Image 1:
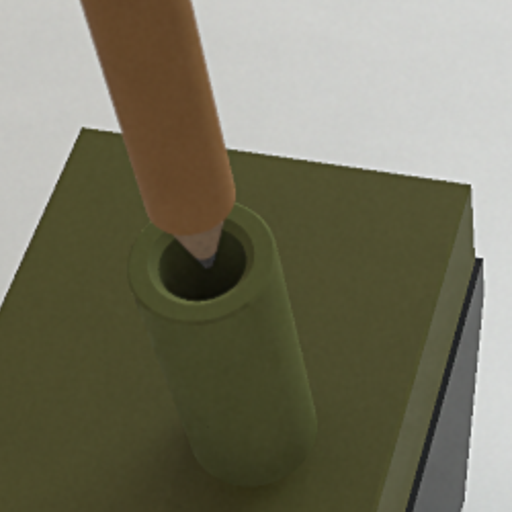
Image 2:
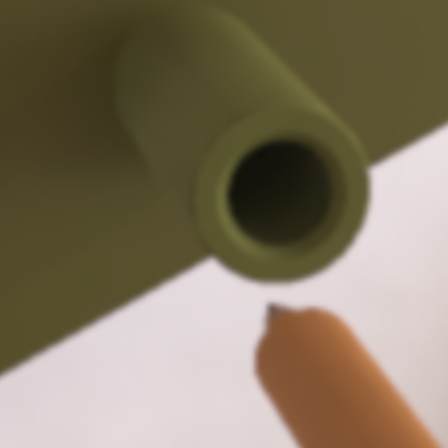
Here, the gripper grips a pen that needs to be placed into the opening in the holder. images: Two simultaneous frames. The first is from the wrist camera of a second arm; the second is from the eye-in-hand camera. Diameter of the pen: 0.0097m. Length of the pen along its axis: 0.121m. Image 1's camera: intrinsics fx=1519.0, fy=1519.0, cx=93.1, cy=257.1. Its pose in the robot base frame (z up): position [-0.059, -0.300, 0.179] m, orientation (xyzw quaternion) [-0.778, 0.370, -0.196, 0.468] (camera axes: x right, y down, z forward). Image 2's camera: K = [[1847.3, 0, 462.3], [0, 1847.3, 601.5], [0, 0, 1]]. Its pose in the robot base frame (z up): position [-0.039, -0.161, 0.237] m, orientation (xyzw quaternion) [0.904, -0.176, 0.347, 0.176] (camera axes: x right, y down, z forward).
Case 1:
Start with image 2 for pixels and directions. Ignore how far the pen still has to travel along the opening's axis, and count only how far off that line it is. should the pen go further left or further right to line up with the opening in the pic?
further right
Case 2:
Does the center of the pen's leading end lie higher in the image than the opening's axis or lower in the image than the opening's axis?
Lower
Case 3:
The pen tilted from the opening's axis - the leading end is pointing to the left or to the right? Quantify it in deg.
1 degree left
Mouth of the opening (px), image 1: [200, 258]
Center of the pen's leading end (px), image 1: [208, 263]
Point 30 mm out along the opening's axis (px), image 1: [151, 99]
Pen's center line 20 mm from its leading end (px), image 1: [178, 154]
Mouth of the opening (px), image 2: [283, 197]
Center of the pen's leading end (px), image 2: [271, 307]
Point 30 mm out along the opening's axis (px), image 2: [369, 303]
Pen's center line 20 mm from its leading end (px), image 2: [328, 391]
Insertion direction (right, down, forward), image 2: [-0.33, -0.48, 0.81]
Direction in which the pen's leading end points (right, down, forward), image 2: [-0.33, -0.49, 0.80]
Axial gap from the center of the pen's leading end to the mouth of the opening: 10.1 mm
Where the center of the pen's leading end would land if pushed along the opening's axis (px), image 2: [246, 271]
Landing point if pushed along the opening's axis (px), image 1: [222, 311]
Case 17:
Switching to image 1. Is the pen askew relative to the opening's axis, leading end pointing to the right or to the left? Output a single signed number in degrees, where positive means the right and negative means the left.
-1
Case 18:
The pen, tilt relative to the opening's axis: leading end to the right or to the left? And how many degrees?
1 degree left
